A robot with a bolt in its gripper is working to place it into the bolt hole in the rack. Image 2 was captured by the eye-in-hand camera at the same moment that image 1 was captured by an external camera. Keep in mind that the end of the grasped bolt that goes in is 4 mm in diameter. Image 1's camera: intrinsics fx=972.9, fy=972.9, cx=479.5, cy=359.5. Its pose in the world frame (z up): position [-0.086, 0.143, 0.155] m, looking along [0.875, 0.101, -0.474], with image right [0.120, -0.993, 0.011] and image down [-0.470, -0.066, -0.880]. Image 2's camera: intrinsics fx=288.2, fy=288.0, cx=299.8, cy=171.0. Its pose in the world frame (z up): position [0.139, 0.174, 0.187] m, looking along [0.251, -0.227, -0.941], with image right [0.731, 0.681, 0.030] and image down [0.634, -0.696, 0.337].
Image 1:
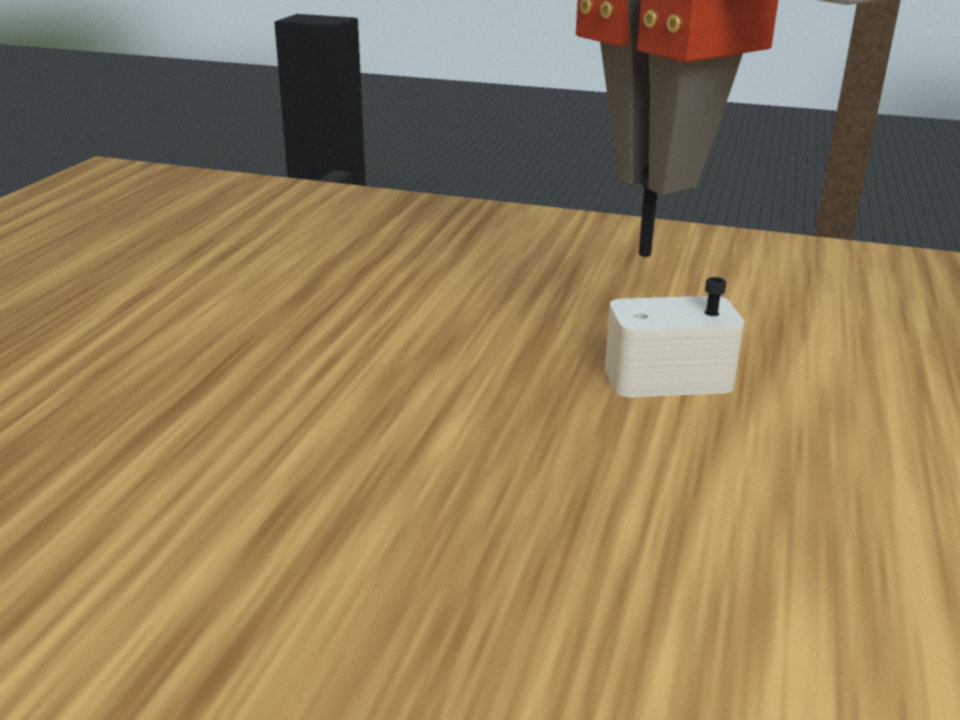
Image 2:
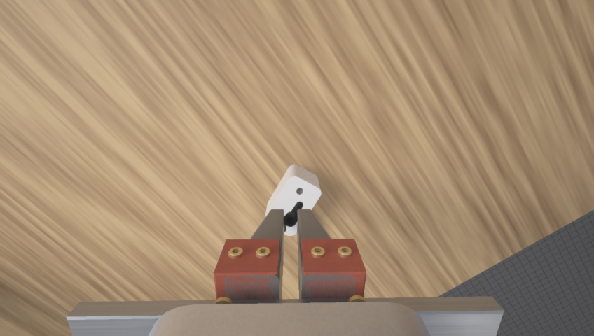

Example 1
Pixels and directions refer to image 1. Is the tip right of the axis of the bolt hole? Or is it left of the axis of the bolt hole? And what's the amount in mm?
Left, 0.4 mm

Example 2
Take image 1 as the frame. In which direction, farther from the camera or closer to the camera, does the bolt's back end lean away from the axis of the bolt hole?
Closer

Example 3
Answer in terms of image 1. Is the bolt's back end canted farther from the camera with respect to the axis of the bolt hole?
No

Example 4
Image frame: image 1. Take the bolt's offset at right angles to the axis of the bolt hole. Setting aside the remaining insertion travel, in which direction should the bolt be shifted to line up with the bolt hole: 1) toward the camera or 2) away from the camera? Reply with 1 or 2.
2

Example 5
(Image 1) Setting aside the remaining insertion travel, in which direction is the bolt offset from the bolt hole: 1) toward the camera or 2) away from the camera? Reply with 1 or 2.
1

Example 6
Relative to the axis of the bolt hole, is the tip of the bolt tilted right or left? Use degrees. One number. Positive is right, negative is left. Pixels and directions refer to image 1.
0

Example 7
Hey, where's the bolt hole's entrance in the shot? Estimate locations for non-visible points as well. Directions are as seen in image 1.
(640, 315)

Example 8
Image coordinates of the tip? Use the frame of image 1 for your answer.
(644, 253)

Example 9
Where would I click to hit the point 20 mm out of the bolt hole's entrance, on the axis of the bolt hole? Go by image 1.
(646, 255)

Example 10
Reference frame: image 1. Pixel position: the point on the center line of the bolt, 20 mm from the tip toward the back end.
(650, 197)

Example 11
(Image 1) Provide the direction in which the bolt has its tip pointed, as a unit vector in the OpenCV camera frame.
[0.05, 0.72, 0.69]

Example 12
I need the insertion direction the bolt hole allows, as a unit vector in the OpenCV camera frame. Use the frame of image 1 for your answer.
[-0.01, 0.88, 0.47]

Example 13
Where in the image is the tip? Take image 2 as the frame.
(299, 204)

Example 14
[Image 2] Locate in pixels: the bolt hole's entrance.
(299, 191)

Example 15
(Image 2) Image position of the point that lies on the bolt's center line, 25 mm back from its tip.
(291, 218)

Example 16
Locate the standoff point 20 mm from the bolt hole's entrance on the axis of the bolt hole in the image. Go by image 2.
(301, 205)

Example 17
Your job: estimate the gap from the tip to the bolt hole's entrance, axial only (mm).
21.2 mm

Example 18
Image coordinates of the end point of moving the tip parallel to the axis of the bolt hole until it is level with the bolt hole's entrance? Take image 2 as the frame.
(298, 189)

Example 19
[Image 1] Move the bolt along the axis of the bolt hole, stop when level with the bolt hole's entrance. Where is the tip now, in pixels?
(638, 317)

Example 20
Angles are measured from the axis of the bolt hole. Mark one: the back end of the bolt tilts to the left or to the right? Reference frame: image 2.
left

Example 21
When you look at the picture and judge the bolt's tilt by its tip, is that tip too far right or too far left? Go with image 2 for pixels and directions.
The tip is too far right.

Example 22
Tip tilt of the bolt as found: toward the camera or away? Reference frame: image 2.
As found, the tip is tilted 13° away from the camera.

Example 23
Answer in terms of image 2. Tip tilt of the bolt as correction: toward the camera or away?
As correction, the tip should be tilted 13° toward the camera.
